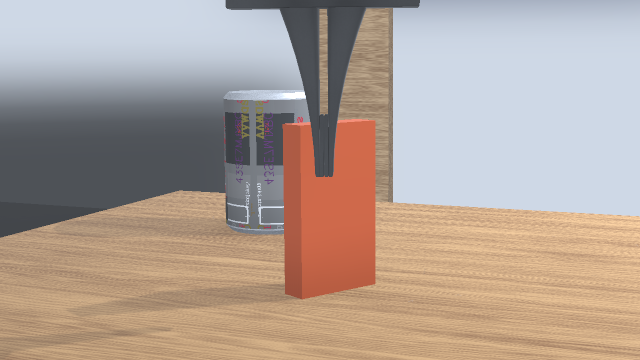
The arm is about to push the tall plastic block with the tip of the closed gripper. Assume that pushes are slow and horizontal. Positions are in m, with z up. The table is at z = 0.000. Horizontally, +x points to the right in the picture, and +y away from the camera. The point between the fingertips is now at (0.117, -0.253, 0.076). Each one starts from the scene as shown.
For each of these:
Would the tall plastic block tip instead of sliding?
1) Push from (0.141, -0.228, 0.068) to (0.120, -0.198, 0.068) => Yes
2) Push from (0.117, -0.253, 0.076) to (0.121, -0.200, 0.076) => Yes
